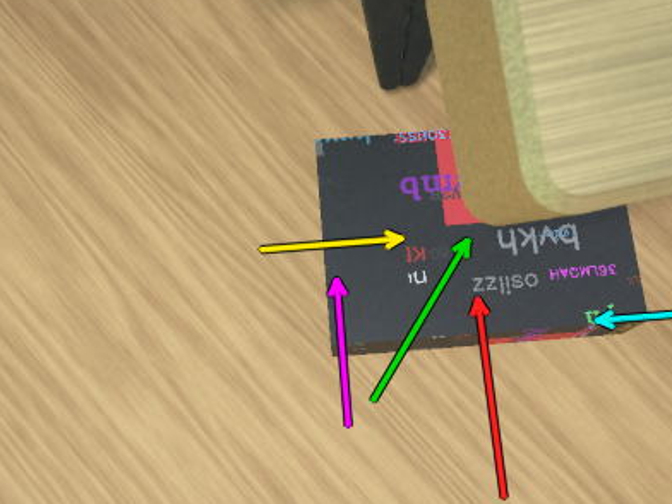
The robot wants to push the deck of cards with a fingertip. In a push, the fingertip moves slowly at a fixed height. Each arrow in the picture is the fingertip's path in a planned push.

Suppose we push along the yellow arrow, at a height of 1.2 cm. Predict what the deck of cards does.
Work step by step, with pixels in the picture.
The push goes from (261, 249) to (401, 238).
In the picture, it goes mostly right.
The center of mass is at (469, 237). Projected to the push's height, it's at (472, 232).
The push's line passes through the center of mass.
Pushing right, through the center of mass, slides it with almost no turn.
Answer: It slides along with almost no turn.
